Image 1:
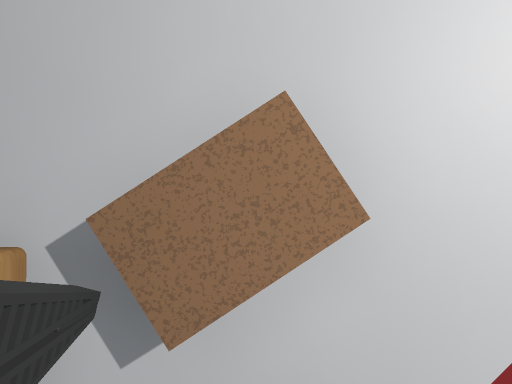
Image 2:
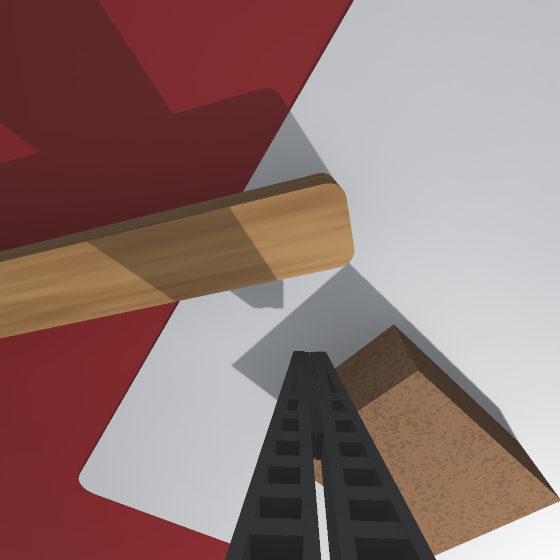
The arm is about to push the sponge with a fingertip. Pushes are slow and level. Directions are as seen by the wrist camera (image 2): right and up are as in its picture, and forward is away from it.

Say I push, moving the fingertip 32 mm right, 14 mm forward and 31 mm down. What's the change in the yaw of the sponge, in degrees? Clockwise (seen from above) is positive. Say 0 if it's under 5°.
0
